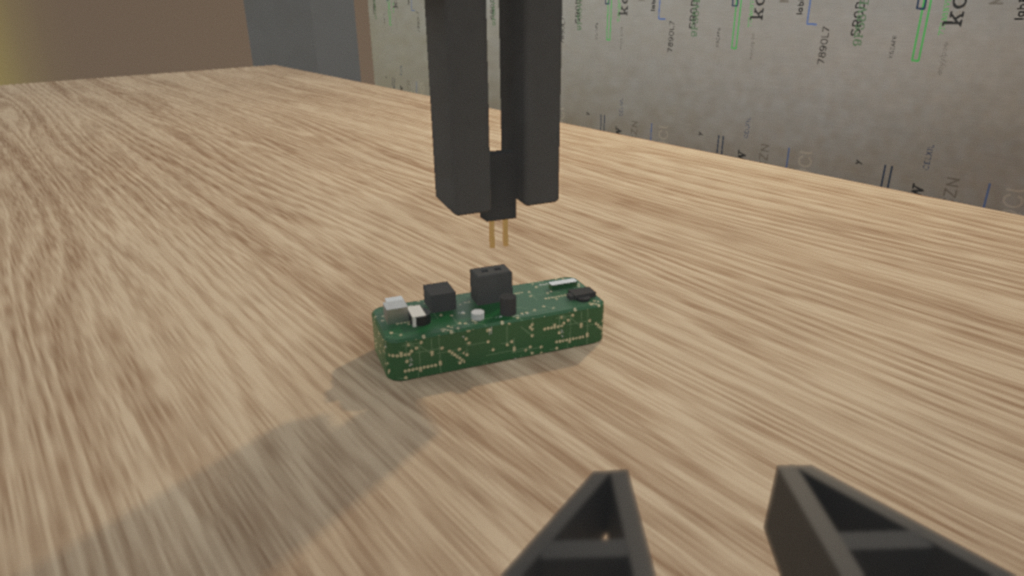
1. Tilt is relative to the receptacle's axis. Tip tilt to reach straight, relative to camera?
3° away from the camera.
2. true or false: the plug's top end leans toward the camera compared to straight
false
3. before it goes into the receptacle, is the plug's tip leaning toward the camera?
yes
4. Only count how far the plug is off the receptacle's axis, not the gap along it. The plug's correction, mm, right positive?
-3.0 mm
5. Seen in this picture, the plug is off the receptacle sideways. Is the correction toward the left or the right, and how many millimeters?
Toward the left, 3.0 mm
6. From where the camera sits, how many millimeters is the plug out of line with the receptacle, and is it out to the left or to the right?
3.0 mm, to the right
